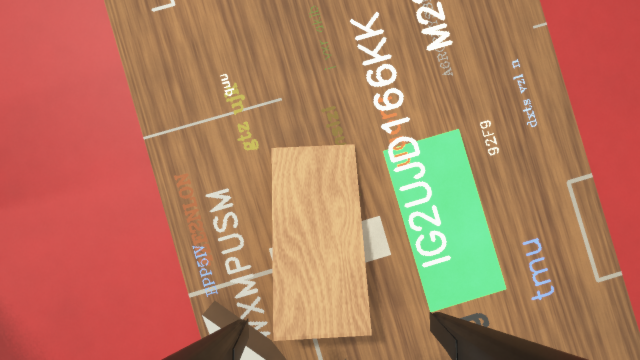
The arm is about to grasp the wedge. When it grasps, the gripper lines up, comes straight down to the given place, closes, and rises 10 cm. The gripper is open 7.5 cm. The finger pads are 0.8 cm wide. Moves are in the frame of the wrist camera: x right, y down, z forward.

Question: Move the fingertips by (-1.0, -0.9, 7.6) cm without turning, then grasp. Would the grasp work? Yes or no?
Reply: Yes

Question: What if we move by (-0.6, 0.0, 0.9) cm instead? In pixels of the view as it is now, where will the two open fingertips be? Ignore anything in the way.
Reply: (238, 319) and (409, 313)

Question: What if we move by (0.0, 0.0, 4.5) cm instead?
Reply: (265, 292) and (403, 287)
